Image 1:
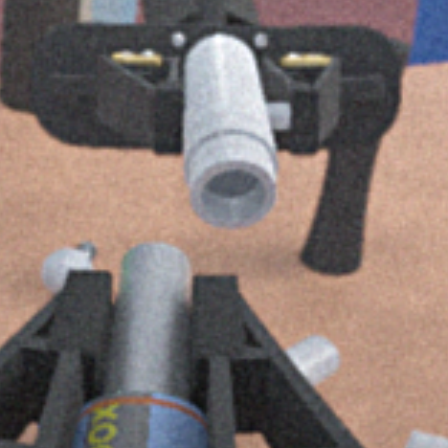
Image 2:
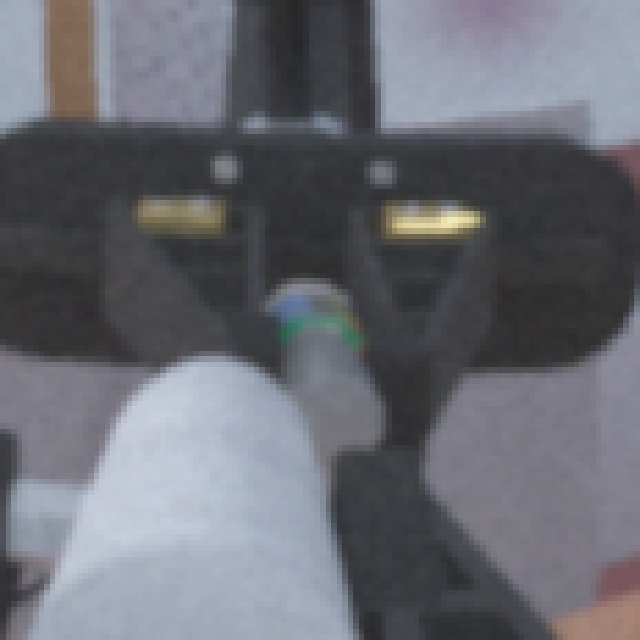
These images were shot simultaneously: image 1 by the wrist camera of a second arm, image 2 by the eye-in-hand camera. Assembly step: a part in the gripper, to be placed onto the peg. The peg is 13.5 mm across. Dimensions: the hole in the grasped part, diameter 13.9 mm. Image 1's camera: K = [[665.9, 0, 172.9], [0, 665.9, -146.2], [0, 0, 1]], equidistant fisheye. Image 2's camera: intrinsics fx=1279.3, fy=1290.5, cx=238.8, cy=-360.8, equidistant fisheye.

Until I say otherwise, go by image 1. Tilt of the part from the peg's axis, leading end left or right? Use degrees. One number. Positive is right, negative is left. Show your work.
Leading end at (233, 196)
50 mm back along its center line: (223, 99)
If it were straight, that would be at (223, 99)
The difference has a component of 0.0 px right
At about 3.52 px/mm, that's 0.0 / 3.52 = 0.0 mm
Its back end leans asin(0.0 / 50) = 0° that way
Answer: 0
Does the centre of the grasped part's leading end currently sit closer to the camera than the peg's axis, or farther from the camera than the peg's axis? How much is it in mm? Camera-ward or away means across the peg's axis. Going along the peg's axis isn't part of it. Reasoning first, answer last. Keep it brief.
Image 1: leading end at (233, 196), peg at (155, 268)
Image 2: leading end at (214, 434), peg at (334, 421)
Let g be the gap along the axis, d the offset away from image 1's camera, and s the offset to the right in image 1
s ≈ 15.9 mm
In image 1 it looks 17.1 mm out along the axis: 0.65 g - 0.76 d + 0.07 s = 17.1
In image 2 it looks -2.4 mm out along the axis: 0.25 g + 0.91 d - 0.34 s = -2.4
Solving: g = 21.5 mm, d = -2.6 mm
Answer: 2.6 mm closer
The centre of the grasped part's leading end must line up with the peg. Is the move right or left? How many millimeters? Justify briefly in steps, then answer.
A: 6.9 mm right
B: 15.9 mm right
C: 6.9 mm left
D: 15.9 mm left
Leading end at (233, 196), peg at (155, 268)
Gap along the axis ≈ 21.5 mm
Pushed straight on, it lands at (239, 256)
Its miss has a component of 84.7 px right
Scale that way ≈ 5.32 px/mm
Offset = 84.7 / 5.32 = 15.9 mm
Answer: D
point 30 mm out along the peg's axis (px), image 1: (161, 186)
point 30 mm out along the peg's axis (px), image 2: (353, 482)
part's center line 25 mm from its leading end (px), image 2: (208, 493)
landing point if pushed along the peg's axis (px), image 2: (217, 396)
